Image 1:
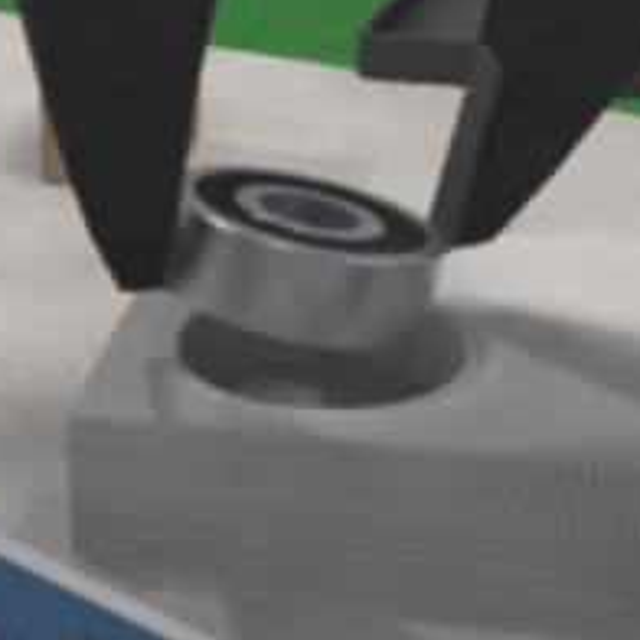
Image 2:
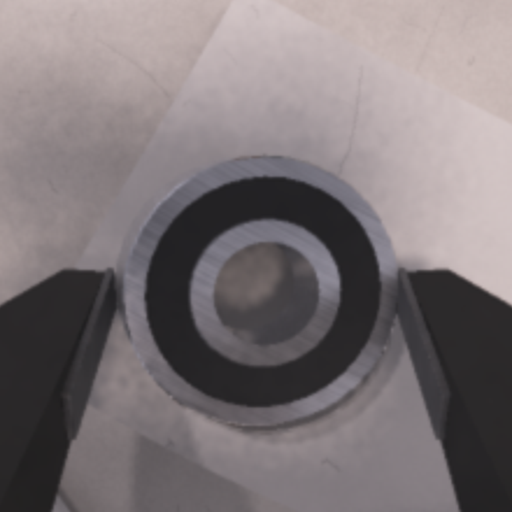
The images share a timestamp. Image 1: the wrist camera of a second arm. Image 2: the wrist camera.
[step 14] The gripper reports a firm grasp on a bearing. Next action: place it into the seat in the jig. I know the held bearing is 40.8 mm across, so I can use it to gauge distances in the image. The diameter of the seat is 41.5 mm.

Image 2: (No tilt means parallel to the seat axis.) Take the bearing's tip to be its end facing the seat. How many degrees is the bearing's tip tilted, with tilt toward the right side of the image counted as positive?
-13.9°
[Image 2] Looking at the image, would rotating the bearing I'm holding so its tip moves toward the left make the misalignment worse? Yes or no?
Yes
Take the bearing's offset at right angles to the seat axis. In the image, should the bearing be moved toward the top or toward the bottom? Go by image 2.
Bottom
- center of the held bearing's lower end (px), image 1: (287, 293)
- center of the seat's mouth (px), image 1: (321, 343)
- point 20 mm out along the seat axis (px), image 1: (326, 216)
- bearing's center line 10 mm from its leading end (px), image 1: (304, 230)
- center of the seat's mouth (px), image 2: (265, 316)
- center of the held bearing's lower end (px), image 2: (246, 282)
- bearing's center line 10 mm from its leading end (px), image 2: (262, 291)
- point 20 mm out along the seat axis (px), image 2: (266, 339)
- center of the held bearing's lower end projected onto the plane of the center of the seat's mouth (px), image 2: (246, 278)
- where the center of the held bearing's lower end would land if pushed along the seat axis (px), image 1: (286, 328)
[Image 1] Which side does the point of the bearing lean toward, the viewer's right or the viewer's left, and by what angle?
The viewer's left, 12.9°
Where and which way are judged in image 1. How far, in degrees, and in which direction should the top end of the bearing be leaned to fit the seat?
12.9° to the left
